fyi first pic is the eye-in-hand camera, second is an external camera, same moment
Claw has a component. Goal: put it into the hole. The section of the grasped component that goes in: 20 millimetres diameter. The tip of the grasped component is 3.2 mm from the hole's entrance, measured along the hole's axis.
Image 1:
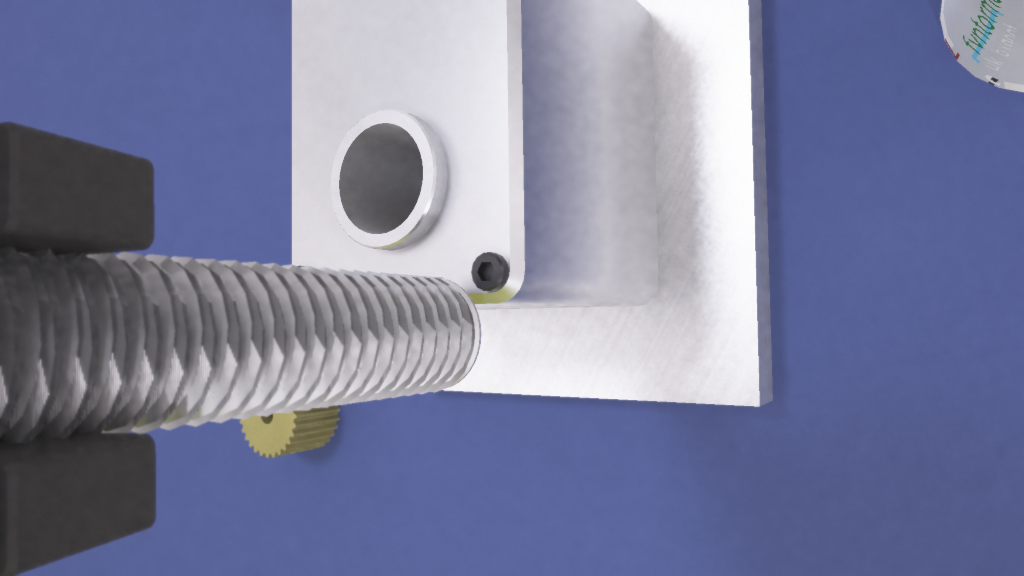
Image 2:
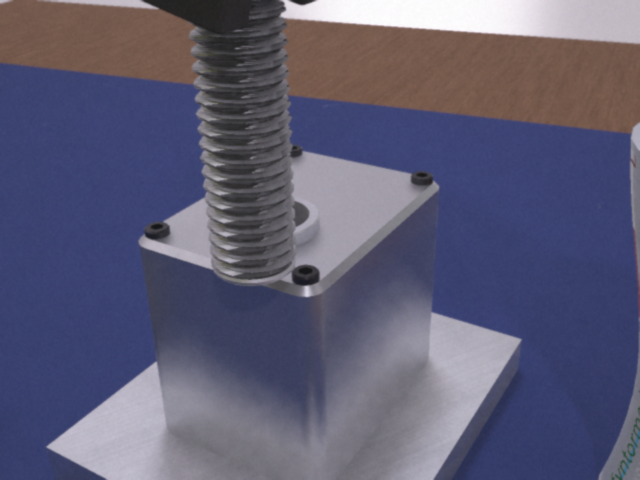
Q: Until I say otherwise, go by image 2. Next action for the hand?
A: Move the component 4.8 mm right and 32.9 mm to the far side. Then slide it straight in.
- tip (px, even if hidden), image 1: [437, 333]
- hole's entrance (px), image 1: [379, 178]
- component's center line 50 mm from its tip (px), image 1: [168, 341]
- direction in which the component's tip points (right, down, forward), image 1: [0.54, 0.04, 0.84]
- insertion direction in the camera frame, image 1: [0.53, 0.03, 0.85]
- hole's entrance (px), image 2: [270, 214]
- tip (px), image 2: [254, 265]
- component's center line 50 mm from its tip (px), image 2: [239, 49]
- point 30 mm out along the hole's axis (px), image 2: [264, 108]
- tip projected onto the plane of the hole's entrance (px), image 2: [255, 277]
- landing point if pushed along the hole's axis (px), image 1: [448, 333]
